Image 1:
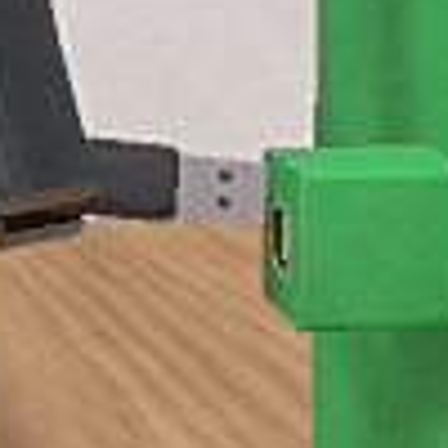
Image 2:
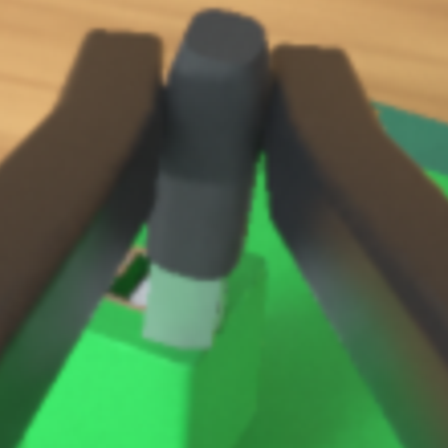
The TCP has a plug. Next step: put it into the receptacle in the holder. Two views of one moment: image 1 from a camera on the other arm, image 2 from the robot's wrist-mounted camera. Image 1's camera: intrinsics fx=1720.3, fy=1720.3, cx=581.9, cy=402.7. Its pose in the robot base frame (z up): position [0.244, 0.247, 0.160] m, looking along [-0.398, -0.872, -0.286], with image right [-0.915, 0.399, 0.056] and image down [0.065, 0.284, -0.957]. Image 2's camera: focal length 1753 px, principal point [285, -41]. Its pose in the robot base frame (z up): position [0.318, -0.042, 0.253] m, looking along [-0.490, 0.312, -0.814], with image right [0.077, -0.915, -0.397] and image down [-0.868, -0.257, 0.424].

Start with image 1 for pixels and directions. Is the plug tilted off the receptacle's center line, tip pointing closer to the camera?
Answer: yes

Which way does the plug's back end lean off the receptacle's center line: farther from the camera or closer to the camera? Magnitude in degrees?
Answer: farther, 5°

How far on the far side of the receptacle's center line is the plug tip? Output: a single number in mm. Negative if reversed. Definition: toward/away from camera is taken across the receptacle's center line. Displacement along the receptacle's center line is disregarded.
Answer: 5.6

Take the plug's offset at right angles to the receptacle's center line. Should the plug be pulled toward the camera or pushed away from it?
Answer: pulled

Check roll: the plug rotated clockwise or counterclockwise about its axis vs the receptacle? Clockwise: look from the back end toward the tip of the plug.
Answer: counterclockwise

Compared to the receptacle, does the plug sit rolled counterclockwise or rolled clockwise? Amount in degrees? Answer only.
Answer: counterclockwise, 10°

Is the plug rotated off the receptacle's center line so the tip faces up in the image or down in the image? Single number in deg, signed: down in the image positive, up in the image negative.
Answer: 7

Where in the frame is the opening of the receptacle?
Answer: [280, 238]

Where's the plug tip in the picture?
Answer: [263, 193]

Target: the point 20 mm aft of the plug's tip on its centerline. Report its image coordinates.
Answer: [111, 178]

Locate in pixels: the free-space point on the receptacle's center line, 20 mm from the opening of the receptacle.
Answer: [128, 242]

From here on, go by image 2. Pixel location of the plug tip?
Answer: [185, 321]

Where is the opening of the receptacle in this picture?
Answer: [151, 282]

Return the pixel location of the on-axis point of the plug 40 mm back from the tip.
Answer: [224, 42]

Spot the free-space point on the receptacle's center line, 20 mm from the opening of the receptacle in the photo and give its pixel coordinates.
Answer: [158, 137]

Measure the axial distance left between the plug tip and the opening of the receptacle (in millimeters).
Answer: 0.8 mm

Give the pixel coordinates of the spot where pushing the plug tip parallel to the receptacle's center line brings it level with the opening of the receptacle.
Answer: [184, 326]

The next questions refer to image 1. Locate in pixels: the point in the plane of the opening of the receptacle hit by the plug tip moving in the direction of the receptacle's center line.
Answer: [268, 193]
